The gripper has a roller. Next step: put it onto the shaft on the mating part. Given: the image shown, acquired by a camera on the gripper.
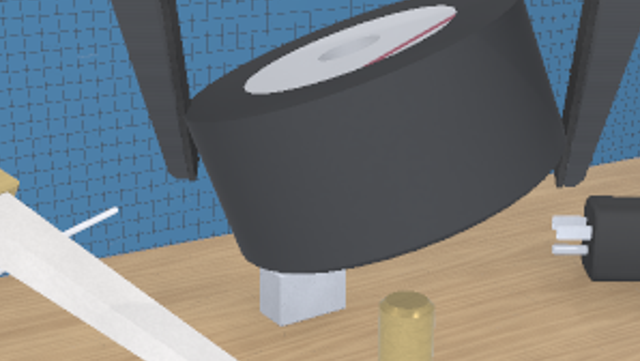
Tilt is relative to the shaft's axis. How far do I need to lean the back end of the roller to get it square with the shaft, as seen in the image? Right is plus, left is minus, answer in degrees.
20°

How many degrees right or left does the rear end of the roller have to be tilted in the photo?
20° right.

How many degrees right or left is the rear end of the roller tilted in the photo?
20° left.

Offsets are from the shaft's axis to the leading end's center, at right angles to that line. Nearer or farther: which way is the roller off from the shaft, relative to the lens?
Nearer

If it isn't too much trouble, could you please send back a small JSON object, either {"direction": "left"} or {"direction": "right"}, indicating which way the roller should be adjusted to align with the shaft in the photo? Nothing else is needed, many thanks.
{"direction": "right"}

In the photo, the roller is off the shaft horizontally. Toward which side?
The left side
